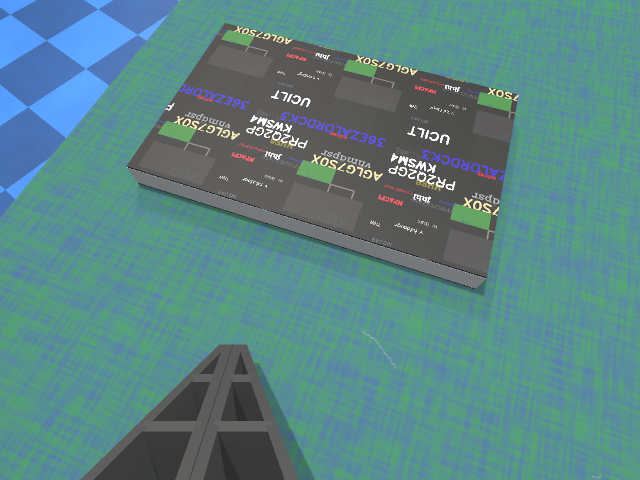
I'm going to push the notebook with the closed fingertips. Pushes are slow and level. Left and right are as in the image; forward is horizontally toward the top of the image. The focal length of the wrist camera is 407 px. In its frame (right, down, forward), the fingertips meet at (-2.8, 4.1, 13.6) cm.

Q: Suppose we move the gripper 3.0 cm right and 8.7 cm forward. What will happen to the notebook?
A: It slides along with almost no turn.
